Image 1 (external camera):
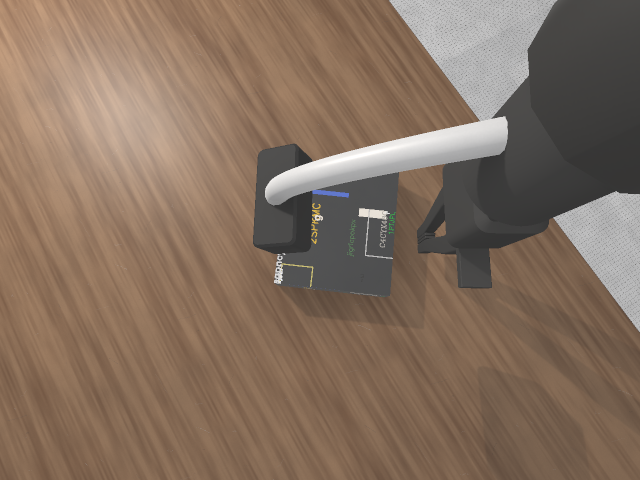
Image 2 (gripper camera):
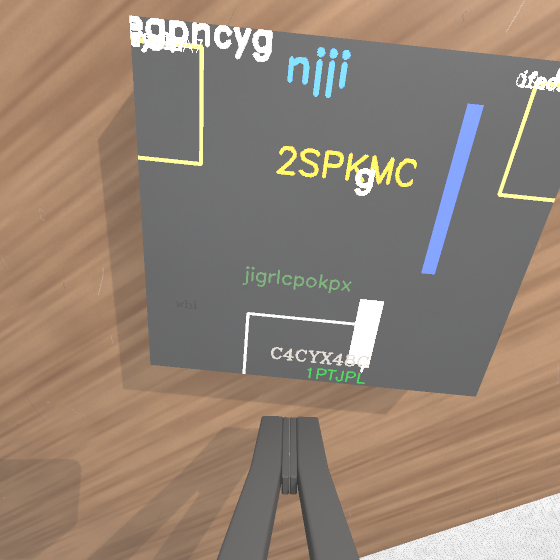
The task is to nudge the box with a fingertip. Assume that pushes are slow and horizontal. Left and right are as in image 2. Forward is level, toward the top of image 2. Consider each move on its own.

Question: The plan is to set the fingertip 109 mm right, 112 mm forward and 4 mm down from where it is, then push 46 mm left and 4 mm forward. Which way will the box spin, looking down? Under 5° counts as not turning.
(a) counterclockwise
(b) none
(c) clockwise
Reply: a

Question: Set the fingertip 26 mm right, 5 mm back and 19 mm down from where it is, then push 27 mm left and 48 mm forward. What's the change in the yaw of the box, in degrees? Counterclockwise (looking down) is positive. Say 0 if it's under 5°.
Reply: -7

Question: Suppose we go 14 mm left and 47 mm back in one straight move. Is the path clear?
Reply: Yes.

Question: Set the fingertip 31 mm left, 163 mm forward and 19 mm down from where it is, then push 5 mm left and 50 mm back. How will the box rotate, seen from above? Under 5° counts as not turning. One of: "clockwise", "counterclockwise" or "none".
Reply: counterclockwise

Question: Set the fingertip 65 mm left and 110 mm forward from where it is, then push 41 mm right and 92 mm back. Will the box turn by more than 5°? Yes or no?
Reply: Yes

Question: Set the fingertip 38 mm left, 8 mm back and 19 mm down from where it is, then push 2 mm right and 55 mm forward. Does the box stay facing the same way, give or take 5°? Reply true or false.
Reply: false

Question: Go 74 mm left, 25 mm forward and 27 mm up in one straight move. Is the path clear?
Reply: Yes

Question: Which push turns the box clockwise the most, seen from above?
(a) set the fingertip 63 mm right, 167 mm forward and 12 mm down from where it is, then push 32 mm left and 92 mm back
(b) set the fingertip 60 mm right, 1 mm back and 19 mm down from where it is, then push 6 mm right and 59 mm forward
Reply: (a)

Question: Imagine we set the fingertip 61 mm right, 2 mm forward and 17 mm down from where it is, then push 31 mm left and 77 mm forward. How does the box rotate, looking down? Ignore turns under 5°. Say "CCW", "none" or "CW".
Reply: CCW

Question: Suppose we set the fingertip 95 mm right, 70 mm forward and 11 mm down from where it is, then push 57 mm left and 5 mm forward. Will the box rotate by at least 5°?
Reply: No

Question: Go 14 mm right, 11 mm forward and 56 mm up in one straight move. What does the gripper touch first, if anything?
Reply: Nothing

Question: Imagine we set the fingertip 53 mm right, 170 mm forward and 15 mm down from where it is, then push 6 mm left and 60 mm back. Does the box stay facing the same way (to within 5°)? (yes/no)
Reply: no

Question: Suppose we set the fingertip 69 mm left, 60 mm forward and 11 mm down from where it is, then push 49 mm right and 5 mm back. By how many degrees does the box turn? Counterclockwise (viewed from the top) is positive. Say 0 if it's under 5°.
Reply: 13
